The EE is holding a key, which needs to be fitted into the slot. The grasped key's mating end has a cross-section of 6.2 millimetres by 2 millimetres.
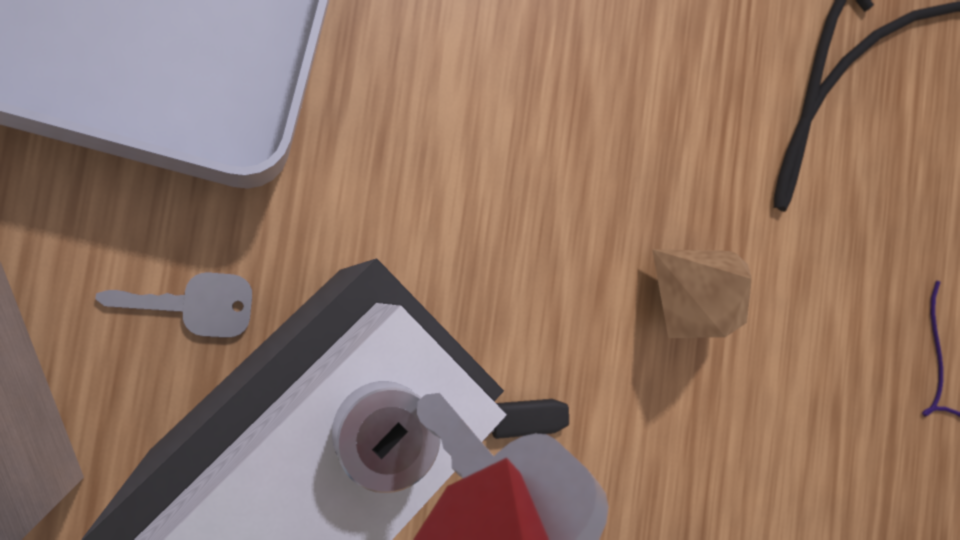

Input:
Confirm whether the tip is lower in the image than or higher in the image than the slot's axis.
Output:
Higher
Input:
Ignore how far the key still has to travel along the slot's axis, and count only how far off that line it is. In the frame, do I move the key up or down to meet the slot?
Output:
down
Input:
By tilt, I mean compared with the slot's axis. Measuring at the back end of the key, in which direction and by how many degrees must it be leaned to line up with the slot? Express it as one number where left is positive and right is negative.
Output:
+6.3°
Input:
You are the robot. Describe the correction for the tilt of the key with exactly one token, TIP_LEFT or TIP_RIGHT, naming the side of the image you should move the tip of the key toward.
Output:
TIP_RIGHT
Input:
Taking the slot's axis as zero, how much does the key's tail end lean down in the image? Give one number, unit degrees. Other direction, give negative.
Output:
15.0
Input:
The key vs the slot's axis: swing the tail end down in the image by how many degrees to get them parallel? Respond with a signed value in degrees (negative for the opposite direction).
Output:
-15.0
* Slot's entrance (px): (390, 440)
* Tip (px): (424, 401)
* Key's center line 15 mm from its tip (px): (453, 438)
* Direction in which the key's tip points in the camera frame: [-0.38, -0.23, 0.90]
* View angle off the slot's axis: 15.1 degrees
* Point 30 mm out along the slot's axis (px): (425, 484)
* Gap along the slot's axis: 2.2 mm
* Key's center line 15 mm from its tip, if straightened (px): (444, 415)
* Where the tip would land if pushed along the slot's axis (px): (422, 399)
